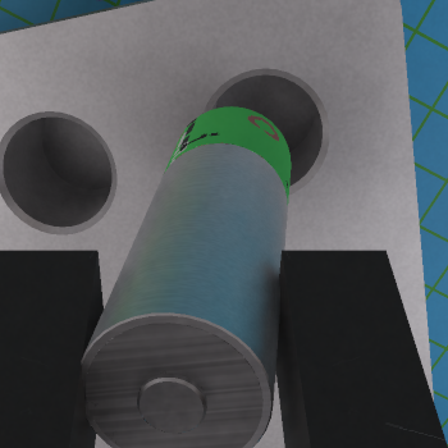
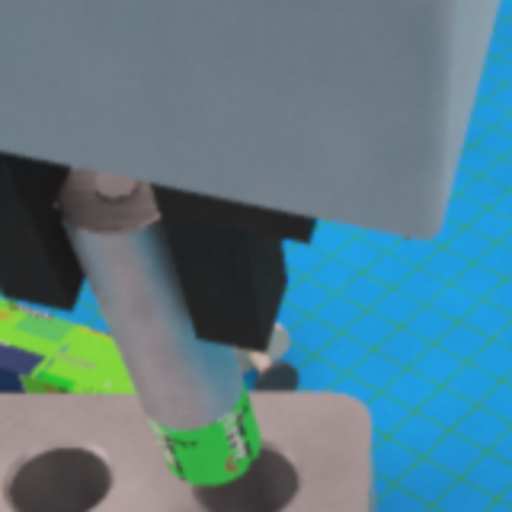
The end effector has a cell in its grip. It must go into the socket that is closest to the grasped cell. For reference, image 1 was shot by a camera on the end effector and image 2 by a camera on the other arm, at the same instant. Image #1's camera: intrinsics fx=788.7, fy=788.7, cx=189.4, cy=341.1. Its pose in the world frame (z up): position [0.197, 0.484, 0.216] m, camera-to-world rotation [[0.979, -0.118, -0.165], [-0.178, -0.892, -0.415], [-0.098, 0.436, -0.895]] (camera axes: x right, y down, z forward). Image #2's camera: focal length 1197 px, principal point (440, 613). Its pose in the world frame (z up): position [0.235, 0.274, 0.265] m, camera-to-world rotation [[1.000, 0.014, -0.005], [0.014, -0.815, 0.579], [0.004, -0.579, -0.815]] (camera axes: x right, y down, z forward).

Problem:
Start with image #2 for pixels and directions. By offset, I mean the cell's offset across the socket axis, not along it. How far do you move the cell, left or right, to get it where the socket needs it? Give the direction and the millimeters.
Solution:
5.9 mm right

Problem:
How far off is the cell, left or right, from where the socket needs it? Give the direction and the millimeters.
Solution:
5.9 mm left

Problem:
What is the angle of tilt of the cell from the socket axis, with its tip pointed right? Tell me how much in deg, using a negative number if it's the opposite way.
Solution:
+4.9

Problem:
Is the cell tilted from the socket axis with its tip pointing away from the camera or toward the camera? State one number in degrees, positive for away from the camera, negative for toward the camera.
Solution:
+5.5

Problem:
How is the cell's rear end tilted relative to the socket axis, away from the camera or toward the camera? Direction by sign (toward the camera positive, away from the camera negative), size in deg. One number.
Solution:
+5.5

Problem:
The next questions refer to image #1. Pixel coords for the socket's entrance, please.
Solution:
(263, 137)

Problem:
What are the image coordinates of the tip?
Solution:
(232, 164)

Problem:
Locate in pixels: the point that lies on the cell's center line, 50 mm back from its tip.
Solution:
(196, 304)

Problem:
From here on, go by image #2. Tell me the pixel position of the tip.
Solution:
(212, 446)

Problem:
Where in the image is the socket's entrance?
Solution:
(247, 479)

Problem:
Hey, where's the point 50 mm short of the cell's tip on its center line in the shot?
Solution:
(150, 277)

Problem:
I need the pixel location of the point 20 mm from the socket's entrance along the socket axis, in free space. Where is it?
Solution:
(235, 416)

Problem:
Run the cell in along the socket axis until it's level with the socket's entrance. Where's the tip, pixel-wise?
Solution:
(220, 484)

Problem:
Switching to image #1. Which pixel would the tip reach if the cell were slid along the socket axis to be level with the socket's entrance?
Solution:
(235, 149)
